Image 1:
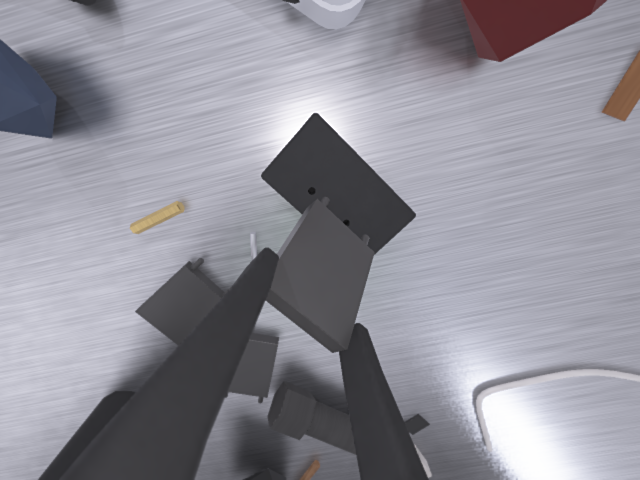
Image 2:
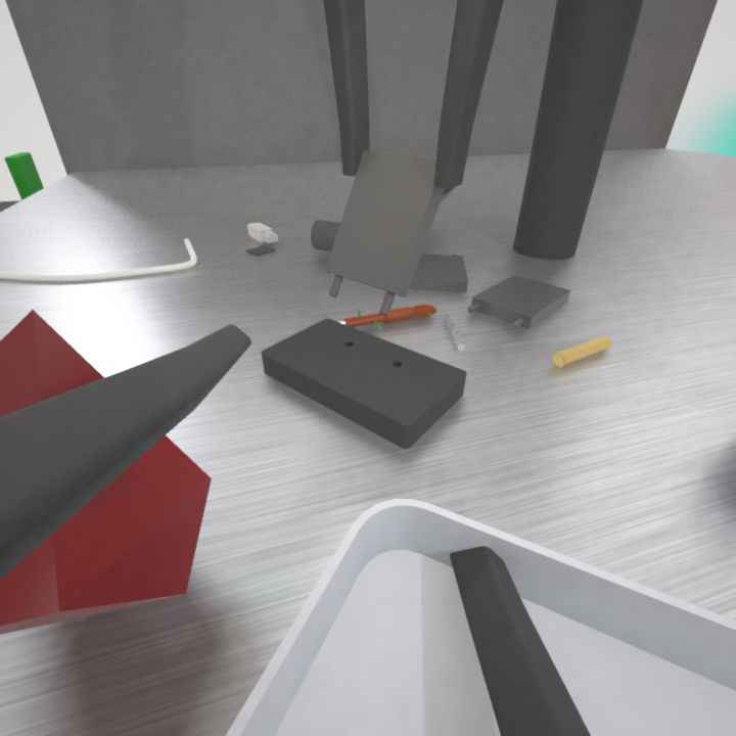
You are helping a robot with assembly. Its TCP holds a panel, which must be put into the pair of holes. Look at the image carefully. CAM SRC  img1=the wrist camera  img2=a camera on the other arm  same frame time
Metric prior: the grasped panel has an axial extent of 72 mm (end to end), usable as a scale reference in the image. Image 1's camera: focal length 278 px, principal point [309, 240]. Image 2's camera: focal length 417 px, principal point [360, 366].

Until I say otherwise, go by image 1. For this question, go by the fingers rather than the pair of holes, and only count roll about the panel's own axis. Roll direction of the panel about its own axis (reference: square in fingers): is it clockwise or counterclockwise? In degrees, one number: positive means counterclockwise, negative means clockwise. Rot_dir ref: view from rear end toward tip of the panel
0
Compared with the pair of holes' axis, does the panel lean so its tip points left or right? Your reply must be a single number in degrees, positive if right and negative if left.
+20
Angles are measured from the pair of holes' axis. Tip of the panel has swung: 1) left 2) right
2
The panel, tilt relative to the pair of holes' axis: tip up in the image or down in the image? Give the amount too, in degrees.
Up, 21°
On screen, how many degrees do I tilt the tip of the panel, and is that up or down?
21°, down
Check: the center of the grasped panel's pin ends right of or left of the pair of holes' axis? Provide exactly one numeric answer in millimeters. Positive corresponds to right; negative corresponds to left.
+8.0
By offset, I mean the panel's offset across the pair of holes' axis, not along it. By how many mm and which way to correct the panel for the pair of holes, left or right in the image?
8.0 mm left
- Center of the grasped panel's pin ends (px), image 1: [346, 218]
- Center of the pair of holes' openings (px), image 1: [329, 207]
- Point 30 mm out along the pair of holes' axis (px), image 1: [332, 219]
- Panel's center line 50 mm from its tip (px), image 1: [318, 280]
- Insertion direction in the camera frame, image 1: [0.00, -0.34, 0.94]
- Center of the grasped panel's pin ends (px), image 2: [356, 305]
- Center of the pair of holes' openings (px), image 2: [372, 353]
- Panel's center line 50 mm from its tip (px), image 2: [390, 205]
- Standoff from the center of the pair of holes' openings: 28.4 mm
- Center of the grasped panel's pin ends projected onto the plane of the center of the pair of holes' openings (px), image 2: [357, 354]
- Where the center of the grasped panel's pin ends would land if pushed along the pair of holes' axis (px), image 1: [341, 207]
